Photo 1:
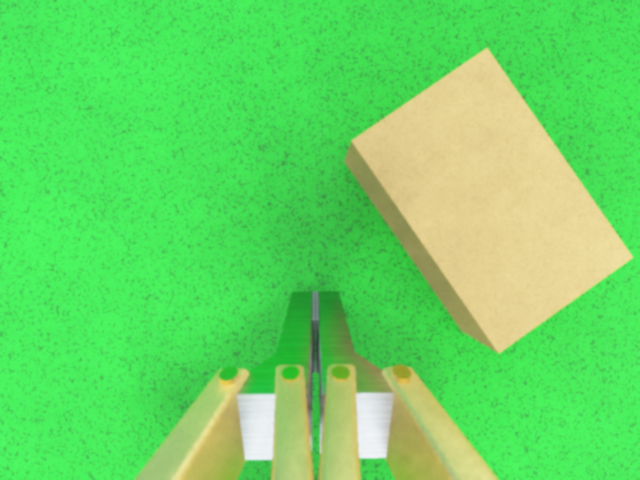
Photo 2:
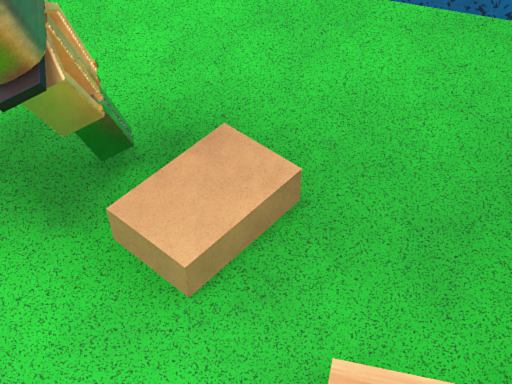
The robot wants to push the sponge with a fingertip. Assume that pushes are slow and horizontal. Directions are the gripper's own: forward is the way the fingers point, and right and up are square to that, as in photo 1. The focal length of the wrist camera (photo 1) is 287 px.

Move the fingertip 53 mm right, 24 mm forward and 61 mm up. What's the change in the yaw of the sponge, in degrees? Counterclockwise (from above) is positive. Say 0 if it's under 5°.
-36

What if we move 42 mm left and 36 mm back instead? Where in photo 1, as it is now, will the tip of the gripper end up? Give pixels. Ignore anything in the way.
(167, 393)
